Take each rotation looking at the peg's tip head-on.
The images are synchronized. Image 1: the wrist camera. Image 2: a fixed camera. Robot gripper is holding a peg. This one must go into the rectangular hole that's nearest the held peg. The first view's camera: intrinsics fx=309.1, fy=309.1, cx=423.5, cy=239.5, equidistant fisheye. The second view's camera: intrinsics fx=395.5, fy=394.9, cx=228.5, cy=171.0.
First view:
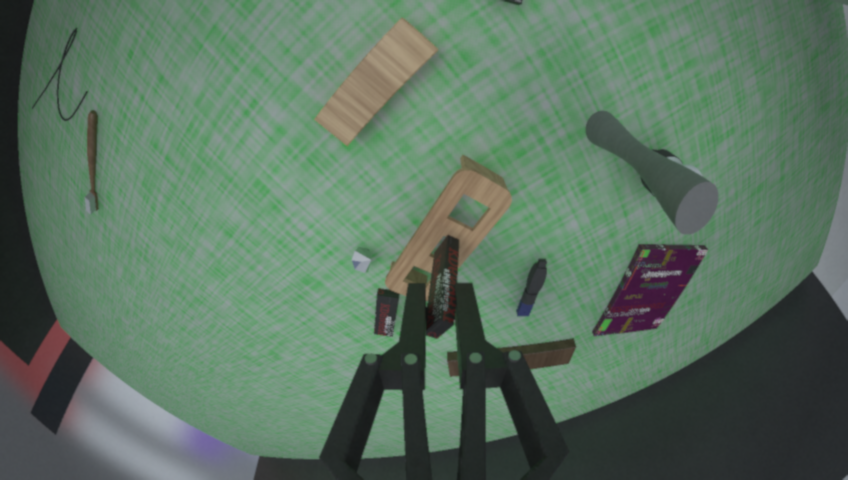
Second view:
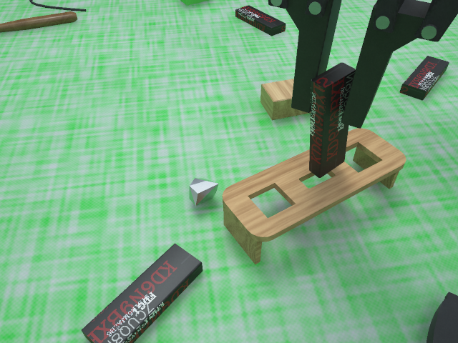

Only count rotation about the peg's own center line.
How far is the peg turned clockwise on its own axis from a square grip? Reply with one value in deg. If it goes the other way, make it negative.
-26.8

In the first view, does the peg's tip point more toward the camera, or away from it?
away
